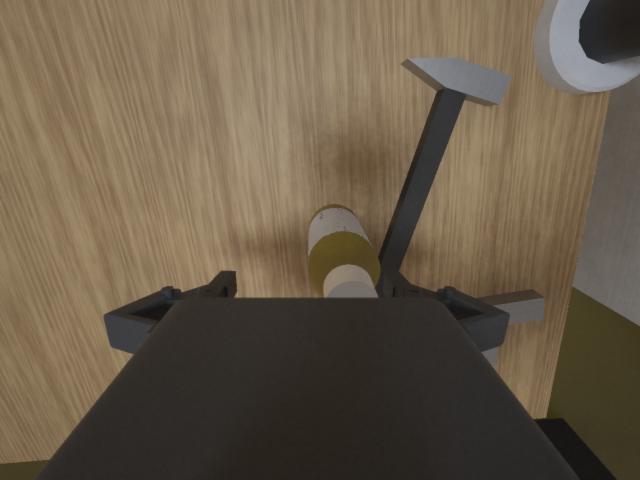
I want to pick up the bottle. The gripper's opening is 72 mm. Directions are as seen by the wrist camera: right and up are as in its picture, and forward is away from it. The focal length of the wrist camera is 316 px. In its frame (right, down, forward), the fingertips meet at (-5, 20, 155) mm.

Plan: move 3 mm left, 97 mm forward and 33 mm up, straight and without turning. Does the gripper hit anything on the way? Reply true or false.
true
